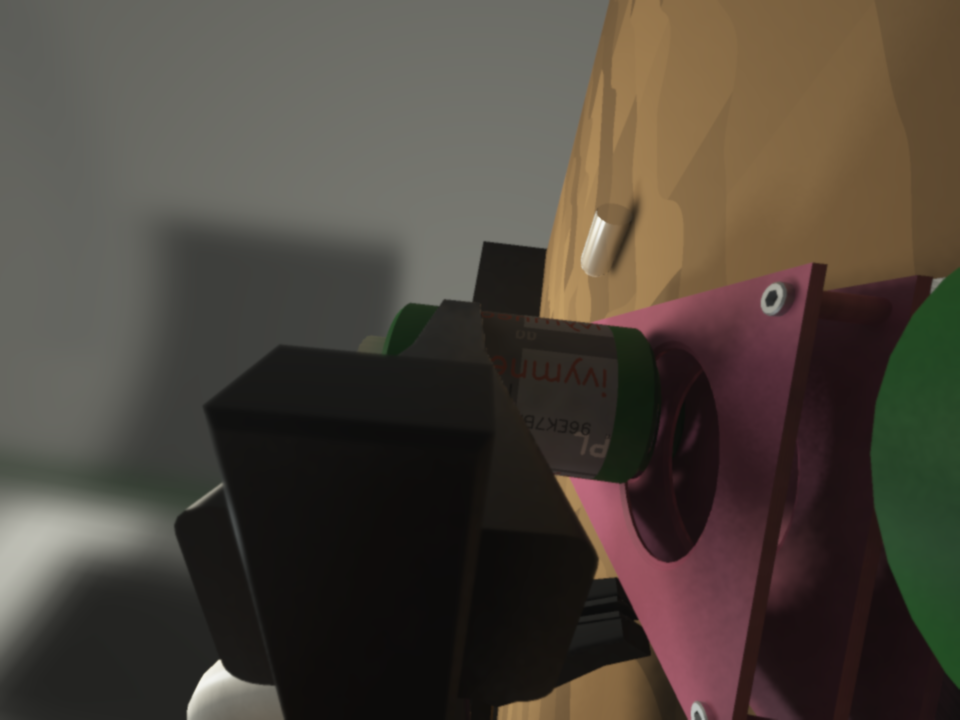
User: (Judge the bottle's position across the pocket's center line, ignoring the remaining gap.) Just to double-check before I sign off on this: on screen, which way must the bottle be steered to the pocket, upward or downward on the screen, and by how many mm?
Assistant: Downward, 12 mm
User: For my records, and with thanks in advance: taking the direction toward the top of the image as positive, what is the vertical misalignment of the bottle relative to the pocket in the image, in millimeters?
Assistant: +12 mm
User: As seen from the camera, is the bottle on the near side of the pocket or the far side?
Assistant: far
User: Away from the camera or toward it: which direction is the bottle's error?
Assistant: Away from the camera.
